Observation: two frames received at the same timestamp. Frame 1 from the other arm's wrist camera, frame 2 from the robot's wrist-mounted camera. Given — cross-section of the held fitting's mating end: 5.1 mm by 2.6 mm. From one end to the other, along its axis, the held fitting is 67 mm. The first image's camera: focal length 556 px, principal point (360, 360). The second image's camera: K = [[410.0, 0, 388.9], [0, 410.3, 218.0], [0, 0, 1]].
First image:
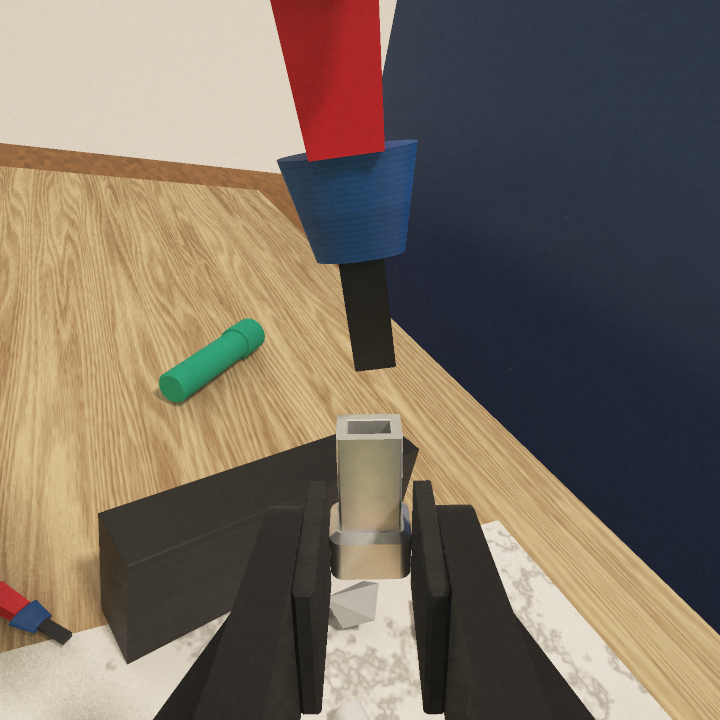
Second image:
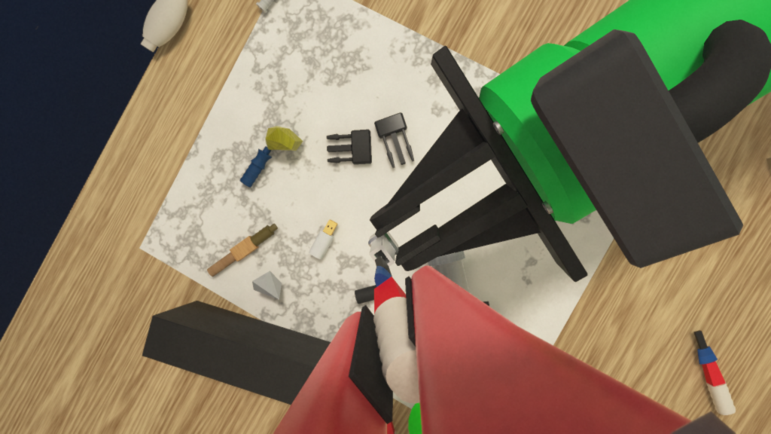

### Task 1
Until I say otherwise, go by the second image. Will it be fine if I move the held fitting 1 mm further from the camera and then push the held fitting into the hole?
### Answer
No. Tilt the held fitting's tail end 8° to the left, pivoting on its leading end. Then make that move, and push it straight in.
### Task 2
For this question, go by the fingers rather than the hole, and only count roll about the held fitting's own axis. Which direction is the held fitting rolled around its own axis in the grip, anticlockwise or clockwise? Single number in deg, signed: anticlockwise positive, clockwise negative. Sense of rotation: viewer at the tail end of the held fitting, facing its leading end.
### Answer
0
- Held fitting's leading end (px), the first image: (375, 364)
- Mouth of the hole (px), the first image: (368, 426)
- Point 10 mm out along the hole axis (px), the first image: (368, 358)
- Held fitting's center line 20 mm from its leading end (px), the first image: (353, 205)
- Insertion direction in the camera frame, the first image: [0.02, 0.90, 0.43]
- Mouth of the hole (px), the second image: (381, 258)
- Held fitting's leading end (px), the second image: (381, 262)
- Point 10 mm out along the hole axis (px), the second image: (380, 266)
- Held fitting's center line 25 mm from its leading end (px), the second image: (389, 291)
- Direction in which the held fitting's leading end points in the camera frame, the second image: [-0.12, -0.24, 0.96]
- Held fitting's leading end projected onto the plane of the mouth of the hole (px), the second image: (382, 255)
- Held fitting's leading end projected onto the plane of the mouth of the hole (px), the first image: (375, 430)
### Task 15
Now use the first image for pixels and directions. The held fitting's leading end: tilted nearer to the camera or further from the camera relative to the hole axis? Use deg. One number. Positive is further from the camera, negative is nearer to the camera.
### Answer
5
